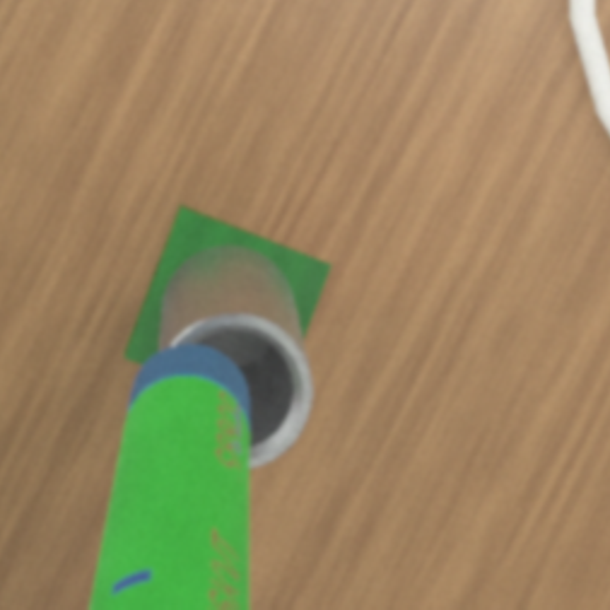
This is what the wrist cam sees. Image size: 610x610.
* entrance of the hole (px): [234, 393]
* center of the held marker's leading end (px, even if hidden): [190, 398]
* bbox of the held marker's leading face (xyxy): [138, 348, 242, 448]
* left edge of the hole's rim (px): [174, 394]
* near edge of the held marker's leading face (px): [188, 348]
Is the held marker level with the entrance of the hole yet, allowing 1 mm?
no
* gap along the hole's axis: 10.0 mm
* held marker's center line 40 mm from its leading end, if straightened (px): [188, 534]
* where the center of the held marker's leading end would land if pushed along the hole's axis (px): [190, 372]
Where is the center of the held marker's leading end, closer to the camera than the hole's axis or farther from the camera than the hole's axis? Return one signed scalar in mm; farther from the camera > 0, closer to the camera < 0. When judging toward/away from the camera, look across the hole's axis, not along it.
-3.1
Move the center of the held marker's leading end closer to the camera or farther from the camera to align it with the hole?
farther
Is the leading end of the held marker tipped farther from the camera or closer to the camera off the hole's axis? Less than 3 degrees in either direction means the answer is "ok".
closer
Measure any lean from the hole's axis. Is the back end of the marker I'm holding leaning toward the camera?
No.
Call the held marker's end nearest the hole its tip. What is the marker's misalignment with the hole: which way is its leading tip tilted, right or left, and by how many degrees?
Right, 2.3 degrees
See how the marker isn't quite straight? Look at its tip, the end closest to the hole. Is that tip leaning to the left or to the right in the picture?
Right
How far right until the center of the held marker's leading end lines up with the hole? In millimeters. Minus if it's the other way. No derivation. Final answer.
6.3
